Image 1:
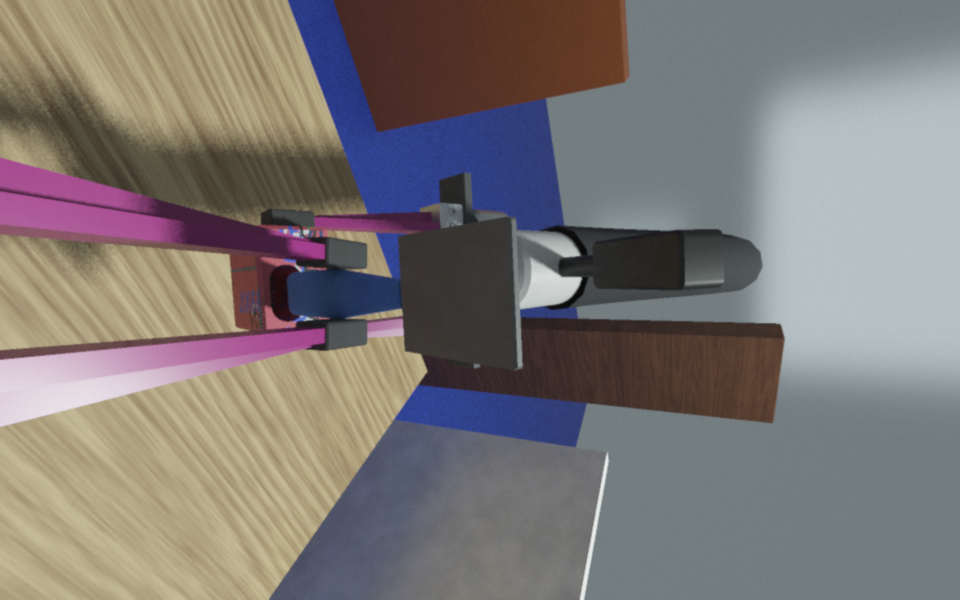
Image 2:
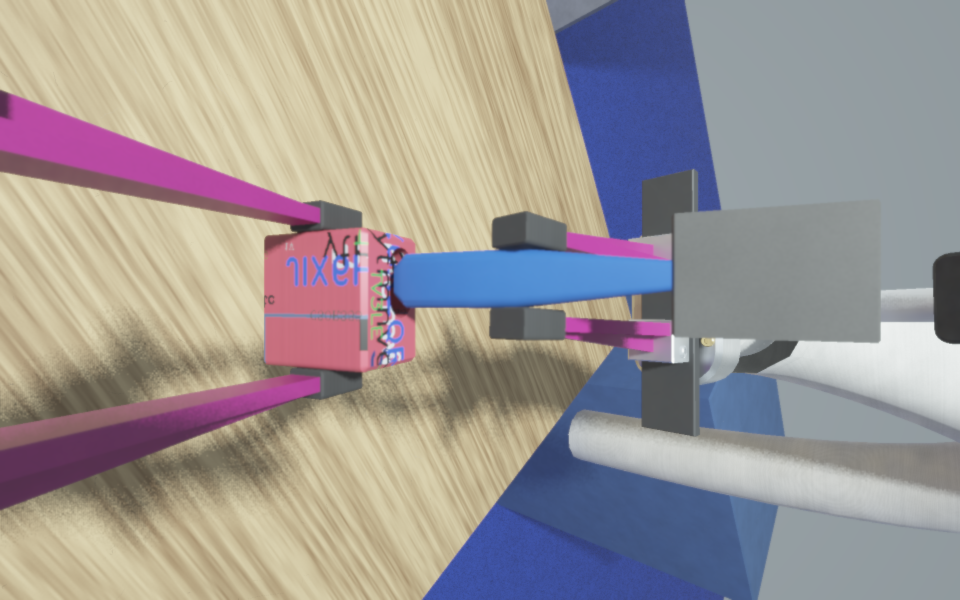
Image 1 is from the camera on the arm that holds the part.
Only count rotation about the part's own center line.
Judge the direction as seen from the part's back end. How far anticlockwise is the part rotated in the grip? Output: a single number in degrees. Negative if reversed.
4
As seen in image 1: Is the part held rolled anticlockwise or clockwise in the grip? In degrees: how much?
4° anticlockwise
